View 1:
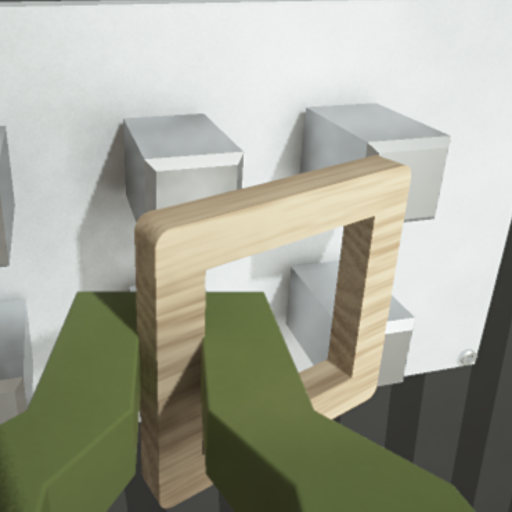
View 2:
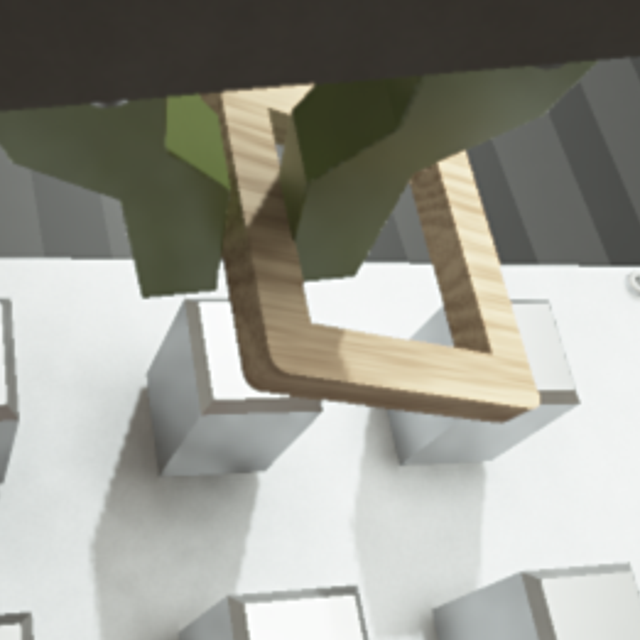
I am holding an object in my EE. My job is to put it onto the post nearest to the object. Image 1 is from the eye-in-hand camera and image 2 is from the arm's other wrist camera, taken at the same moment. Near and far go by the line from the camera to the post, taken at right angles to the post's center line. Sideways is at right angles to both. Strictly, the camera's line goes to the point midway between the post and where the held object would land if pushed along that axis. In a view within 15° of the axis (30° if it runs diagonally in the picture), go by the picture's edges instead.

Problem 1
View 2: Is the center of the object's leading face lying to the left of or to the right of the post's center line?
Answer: right
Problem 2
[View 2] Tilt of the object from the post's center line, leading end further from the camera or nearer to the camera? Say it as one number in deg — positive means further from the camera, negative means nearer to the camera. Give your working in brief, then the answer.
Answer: Leading end at [352, 255]
10 mm back along its center line: [404, 215]
If it were straight, that would be at [384, 213]
The difference has a component of 12.8 px further from the camera
At about 6.01 px/mm, that's 12.8 / 6.01 = 2.1 mm
Its tail end leans asin(2.1 / 10) = 12° that way, so its leading end points nearer to the camera
Answer: -12
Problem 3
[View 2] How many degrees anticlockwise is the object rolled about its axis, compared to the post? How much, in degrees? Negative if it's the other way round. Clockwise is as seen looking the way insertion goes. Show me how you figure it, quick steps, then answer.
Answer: Across its leading end, its midline runs from [321, 119] to [389, 410]
Matched to the post, that would run from [321, 119] to [389, 410]
So it's rolled about 0°
Answer: 0
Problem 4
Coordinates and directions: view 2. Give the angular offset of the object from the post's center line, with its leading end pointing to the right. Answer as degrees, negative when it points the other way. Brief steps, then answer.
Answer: Leading end at [352, 255]
10 mm back along its center line: [404, 215]
If it were straight, that would be at [384, 213]
The difference has a component of 17.9 px to the right
At about 7.95 px/mm, that's 17.9 / 7.95 = 2.3 mm
Its tail end leans asin(2.3 / 10) = 13° that way, so its leading end points to the left
Answer: -13
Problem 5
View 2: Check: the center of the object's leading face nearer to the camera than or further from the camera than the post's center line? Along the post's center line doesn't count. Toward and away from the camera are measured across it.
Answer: nearer
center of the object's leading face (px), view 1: [265, 313]
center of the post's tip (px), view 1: [196, 206]
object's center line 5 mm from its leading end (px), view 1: [287, 330]
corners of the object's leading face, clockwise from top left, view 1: [132, 214], [382, 152], [350, 376], [141, 483]
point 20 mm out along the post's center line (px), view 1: [225, 252]
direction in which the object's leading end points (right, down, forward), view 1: [-0.51, -0.31, 0.80]
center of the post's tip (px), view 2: [257, 349]
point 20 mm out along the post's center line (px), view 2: [298, 290]
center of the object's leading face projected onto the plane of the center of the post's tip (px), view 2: [270, 364]
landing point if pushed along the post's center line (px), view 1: [204, 217]
